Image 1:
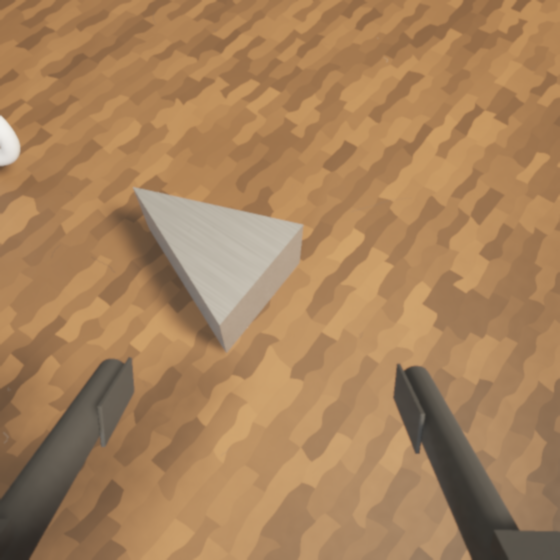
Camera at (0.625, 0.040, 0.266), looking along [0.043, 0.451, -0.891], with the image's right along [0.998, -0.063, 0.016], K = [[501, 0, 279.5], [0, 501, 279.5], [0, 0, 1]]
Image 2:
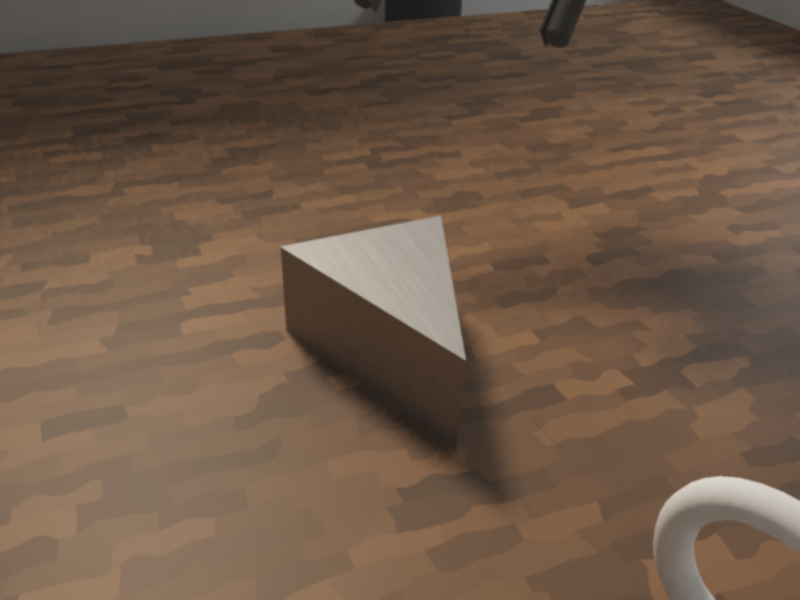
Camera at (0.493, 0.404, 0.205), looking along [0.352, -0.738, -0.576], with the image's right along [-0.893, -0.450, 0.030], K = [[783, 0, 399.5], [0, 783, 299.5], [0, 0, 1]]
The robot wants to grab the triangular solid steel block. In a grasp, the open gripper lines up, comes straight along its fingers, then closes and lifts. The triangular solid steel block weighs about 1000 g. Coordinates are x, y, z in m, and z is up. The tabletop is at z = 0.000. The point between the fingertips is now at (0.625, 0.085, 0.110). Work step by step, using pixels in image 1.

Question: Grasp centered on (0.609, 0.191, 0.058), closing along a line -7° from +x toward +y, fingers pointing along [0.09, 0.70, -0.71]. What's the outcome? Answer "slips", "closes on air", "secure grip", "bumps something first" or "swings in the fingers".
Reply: Open fingertips: (141, 197) and (306, 206)
Their height above the table: 0.058 m
Way in: clear.
Between the pads: nothing. They close 0.016 m to the side of it.
Answer: closes on air
